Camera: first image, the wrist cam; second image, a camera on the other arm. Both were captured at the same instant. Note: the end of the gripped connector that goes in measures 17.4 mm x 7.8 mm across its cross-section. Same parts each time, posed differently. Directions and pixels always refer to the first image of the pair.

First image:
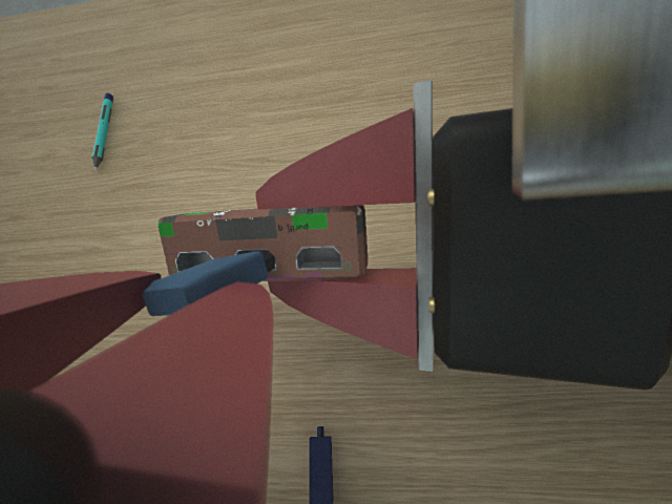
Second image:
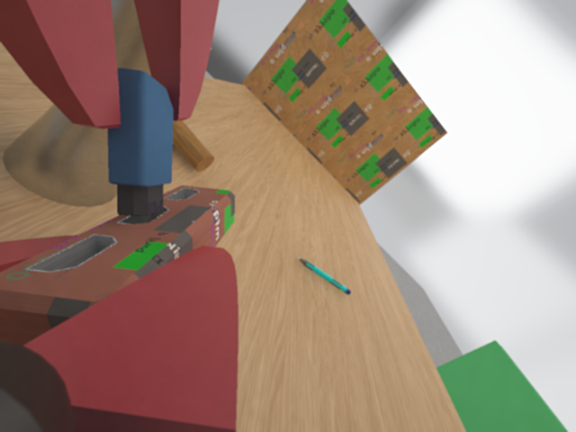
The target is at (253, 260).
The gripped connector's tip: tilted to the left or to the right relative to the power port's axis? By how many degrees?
11° right

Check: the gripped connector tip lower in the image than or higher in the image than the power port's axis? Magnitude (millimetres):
0.1 mm higher

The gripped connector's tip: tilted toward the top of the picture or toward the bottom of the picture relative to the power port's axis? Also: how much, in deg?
1° up
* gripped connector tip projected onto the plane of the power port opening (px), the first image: (257, 259)

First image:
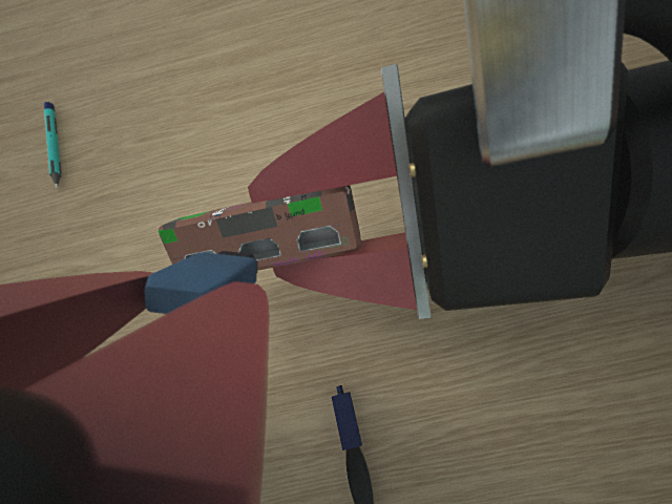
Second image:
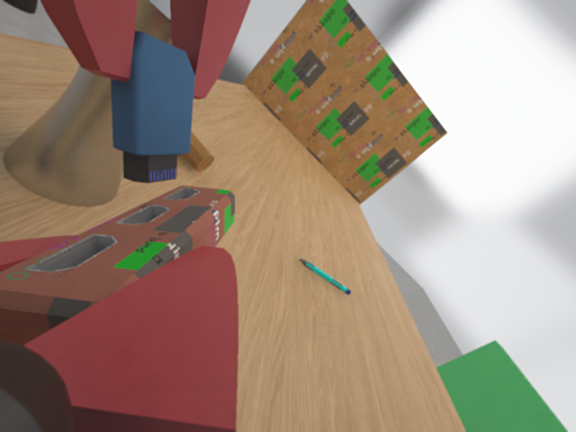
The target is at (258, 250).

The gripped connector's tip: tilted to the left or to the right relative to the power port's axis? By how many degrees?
3° right

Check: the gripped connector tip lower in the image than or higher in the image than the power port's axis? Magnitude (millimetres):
0.8 mm lower

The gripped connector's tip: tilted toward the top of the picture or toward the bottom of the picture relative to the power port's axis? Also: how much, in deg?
6° down
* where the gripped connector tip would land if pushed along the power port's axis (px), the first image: (246, 251)

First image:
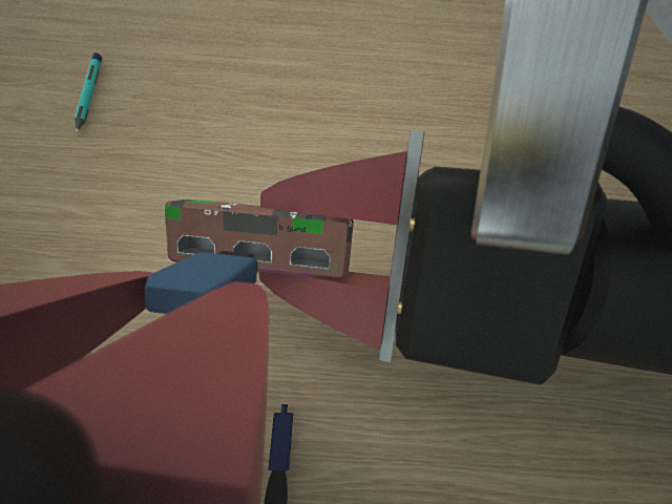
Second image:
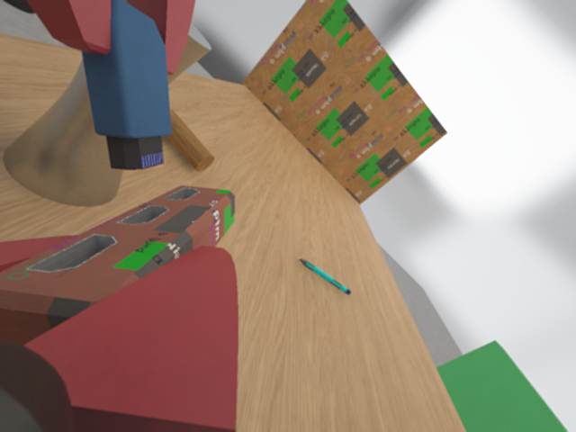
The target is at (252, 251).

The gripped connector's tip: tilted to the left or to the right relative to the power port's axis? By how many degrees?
0°

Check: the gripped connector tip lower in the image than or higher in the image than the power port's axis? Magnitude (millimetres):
0.0 mm

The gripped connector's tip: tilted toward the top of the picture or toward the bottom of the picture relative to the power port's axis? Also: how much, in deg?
0°
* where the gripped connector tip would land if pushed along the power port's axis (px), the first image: (252, 251)

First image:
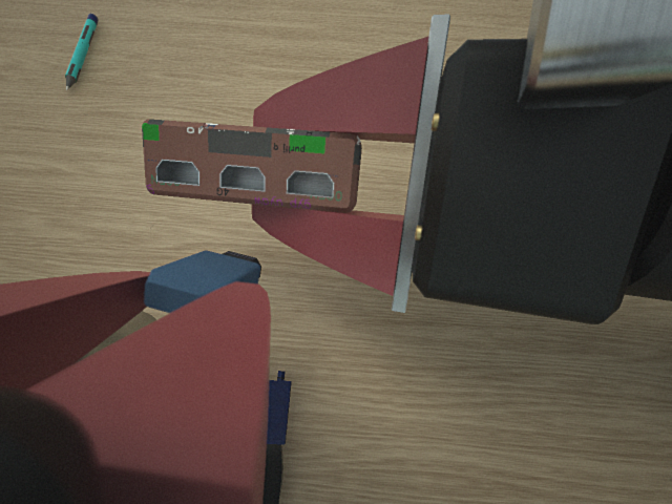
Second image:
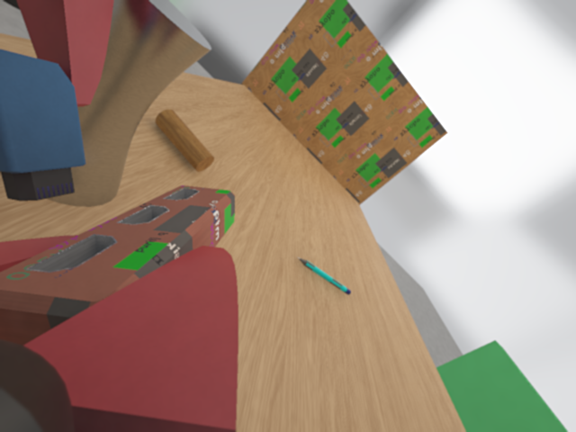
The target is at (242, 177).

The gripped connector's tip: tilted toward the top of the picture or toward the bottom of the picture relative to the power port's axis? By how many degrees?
1° down

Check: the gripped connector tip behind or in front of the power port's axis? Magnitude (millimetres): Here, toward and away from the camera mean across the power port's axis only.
11.0 mm behind

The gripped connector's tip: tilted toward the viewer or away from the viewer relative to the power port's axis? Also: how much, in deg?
2° toward
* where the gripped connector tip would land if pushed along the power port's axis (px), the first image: (245, 260)
